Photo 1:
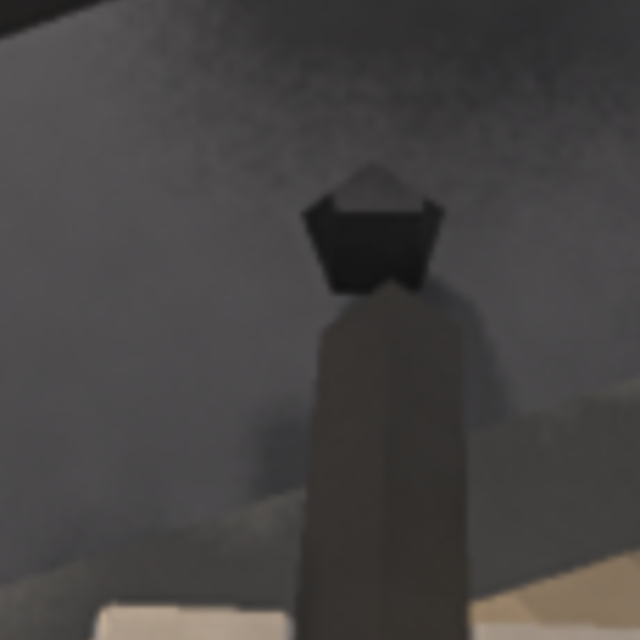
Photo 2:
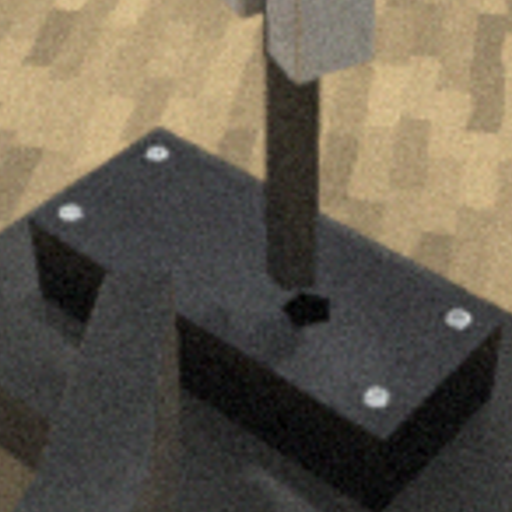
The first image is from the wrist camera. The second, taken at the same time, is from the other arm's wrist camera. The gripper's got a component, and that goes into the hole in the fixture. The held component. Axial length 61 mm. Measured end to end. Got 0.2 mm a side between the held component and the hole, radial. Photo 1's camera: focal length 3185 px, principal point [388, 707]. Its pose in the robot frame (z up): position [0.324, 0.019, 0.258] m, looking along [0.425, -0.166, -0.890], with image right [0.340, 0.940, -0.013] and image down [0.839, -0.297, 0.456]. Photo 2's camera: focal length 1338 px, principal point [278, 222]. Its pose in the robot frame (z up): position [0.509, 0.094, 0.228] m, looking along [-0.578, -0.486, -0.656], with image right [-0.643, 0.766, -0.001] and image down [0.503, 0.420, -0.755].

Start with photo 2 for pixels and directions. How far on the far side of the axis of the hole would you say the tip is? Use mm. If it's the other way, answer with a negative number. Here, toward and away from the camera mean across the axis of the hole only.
-3

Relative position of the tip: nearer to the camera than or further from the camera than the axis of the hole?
nearer
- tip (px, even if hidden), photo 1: [392, 348]
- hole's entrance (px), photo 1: [374, 234]
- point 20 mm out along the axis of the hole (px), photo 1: [368, 349]
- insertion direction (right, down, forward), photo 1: [0.01, -0.46, 0.89]
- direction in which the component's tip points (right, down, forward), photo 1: [0.01, -0.46, 0.89]
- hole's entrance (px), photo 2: [307, 309]
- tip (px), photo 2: [293, 275]
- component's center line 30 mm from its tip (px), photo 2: [294, 127]
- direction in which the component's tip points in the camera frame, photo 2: [0.00, 0.76, 0.66]
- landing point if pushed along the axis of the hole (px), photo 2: [293, 321]
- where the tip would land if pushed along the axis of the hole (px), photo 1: [394, 289]

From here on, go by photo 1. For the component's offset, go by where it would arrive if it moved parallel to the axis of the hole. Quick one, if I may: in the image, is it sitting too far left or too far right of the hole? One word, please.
right

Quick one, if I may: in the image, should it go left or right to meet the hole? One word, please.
left

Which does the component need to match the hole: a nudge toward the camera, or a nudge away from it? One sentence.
It needs a nudge toward the camera.

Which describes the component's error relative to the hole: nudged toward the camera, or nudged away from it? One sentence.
It's nudged away from the camera.

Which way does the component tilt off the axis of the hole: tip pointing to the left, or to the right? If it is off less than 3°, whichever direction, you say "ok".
ok
